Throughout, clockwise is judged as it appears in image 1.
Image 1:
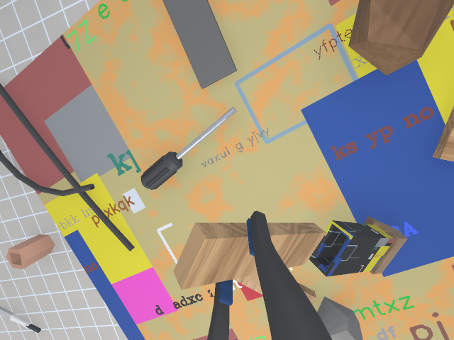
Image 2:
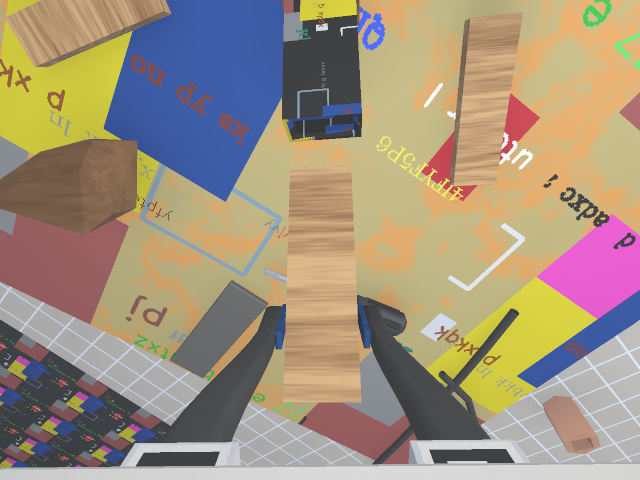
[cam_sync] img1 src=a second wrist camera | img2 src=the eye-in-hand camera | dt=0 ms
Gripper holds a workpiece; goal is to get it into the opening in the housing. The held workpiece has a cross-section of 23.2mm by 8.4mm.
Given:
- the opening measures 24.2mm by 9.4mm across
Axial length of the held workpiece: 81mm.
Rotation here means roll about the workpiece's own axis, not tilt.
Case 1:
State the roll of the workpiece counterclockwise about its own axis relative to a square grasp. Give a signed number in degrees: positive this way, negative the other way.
5
